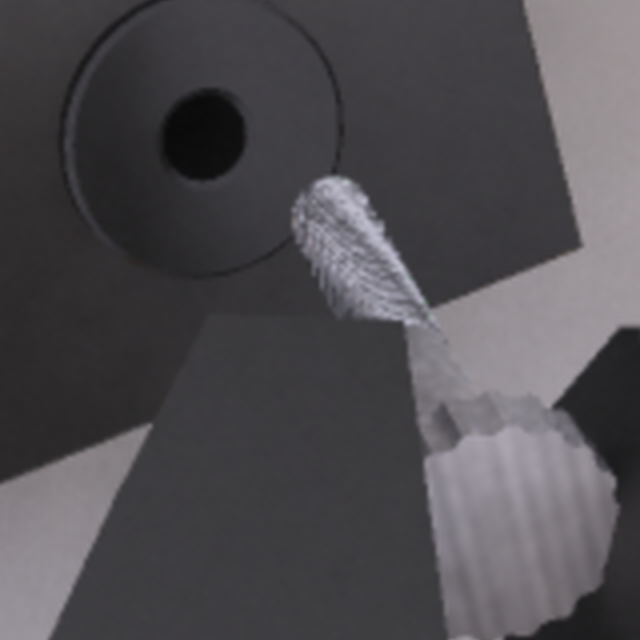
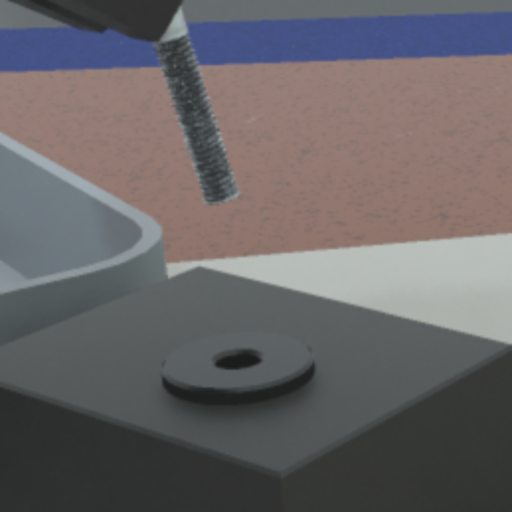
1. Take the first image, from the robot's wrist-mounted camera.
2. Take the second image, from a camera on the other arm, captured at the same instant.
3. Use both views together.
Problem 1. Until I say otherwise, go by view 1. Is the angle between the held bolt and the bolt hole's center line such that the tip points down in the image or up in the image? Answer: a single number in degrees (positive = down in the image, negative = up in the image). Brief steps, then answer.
Tip at (328, 212)
30 mm back along its center line: (482, 505)
If it were straight, that would be at (590, 387)
The difference has a component of 117.2 px down in the image
At about 24.56 px/mm, that's 117.2 / 24.56 = 4.8 mm
Its rear end leans asin(4.8 / 30) = 9° that way, so its tip points up in the image
Final answer: -9
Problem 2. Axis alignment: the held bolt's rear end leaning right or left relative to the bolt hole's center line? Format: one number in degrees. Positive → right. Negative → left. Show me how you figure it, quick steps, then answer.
Tip at (328, 212)
30 mm back along its center line: (482, 505)
If it were straight, that would be at (590, 387)
The difference has a component of 91.0 px left
At about 24.25 px/mm, that's 91.0 / 24.25 = 3.8 mm
Its rear end leans asin(3.8 / 30) = 7° that way, so its tip points right
Final answer: -7
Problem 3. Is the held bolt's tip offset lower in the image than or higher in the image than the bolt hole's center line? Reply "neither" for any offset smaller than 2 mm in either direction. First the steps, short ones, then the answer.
Tip at (328, 212), bolt hole at (207, 139)
Gap along the axis ≈ 18.8 mm
Pushed straight in, it lands at (221, 140)
Its miss has a component of 1.4 px down in the image
Scale that way ≈ 17.04 px/mm
Offset = 1.4 / 17.04 = 0.1 mm
Final answer: neither
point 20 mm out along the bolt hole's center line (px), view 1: (320, 217)
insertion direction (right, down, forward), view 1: [-0.20, -0.35, 0.92]
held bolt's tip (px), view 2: (222, 198)
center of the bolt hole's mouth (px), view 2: (237, 358)
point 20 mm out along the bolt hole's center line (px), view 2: (218, 185)
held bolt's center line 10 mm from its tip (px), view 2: (193, 108)
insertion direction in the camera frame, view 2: [0.02, 0.89, 0.45]
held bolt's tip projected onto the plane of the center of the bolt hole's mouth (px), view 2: (240, 361)
